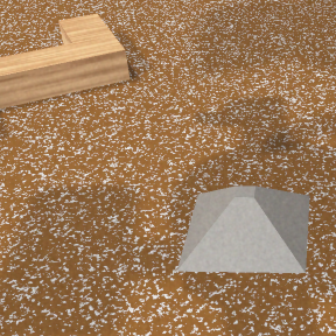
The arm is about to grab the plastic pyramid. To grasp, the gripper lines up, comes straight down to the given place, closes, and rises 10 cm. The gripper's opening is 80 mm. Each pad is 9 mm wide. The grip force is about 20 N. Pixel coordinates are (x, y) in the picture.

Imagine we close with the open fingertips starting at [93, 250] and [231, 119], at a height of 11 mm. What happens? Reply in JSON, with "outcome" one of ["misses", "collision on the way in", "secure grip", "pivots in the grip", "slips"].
{"outcome": "misses"}
